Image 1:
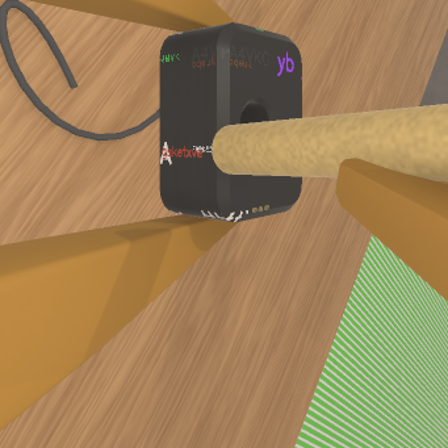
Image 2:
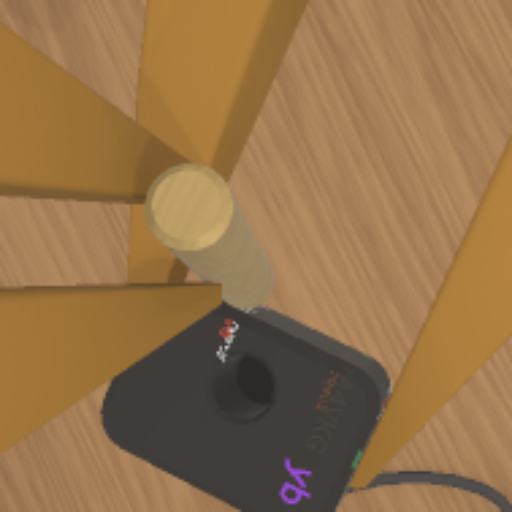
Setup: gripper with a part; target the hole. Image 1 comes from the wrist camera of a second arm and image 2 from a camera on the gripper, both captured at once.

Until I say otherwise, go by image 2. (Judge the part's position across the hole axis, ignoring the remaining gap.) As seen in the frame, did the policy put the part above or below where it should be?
Above
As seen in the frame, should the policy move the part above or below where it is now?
Below
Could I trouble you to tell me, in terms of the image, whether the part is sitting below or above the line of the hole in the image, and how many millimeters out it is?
Above, 19.3 mm
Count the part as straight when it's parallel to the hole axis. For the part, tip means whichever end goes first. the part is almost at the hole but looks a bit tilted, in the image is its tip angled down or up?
its tip is angled down.
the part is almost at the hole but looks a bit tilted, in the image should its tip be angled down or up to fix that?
its tip should be angled up.
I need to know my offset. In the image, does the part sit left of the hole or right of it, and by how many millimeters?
Right of it, 3.0 mm
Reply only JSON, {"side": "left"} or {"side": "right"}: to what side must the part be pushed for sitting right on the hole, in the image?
{"side": "left"}
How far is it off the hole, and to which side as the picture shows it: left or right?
3.0 mm to the right
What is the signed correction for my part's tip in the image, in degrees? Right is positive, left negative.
7°
